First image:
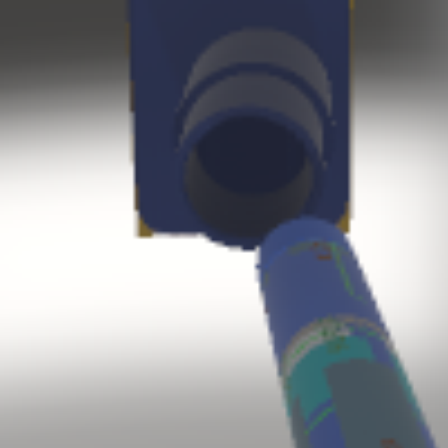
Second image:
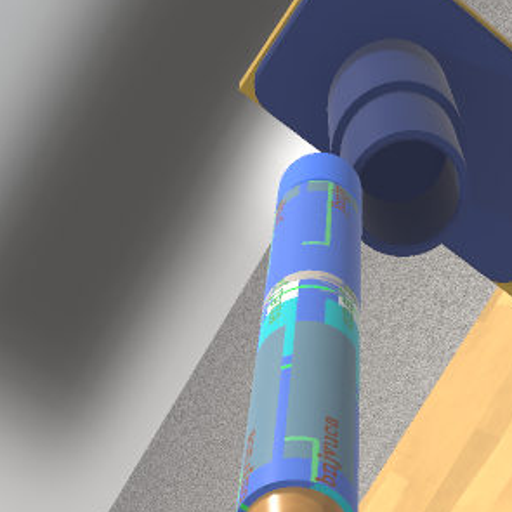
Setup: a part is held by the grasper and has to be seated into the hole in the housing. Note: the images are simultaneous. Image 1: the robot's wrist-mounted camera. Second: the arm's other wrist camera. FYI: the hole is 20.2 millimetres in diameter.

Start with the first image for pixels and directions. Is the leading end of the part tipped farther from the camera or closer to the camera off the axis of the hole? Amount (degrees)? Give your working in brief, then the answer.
Leading end at [305, 263]
50 mm back along its center line: [341, 378]
If it were straight, that would be at [306, 384]
The difference has a component of 6.8 px closer to the camera
At about 6.96 px/mm, that's 6.8 / 6.96 = 1.0 mm
Its rear end leans asin(1.0 / 50) = 1° that way, so its leading end points farther from the camera
Answer: farther, 1°
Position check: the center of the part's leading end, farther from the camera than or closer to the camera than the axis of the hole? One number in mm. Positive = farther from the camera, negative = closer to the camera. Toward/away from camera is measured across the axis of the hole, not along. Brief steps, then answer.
The first image: leading end at [305, 263], hole at [248, 178]
The second image: leading end at [320, 192], hole at [407, 195]
Let g be the gap along the axis, d the offset away from the first image's camera, and s the offset to the right in the first image
s ≈ 9.8 mm
In the first image it looks 12.6 mm out along the axis: 0.27 g + 0.96 d - 0.07 s = 12.6
In the second image it looks -5.0 mm out along the axis: 0.33 g - 0.77 d + 0.54 s = -5.0
Solving: g = 0.7 mm, d = 13.7 mm
Answer: 13.7
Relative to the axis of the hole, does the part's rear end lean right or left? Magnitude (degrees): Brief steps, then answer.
Leading end at [305, 263]
50 mm back along its center line: [341, 378]
If it were straight, that would be at [306, 384]
The difference has a component of 34.9 px right
At about 7.62 px/mm, that's 34.9 / 7.62 = 4.6 mm
Its rear end leans asin(4.6 / 50) = 5° that way, so its leading end points left
Answer: right, 5°
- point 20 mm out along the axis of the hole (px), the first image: [243, 214]
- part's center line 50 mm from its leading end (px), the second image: [310, 323]
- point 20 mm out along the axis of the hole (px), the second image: [415, 234]
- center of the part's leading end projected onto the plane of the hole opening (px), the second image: [319, 190]
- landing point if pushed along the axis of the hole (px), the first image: [305, 261]
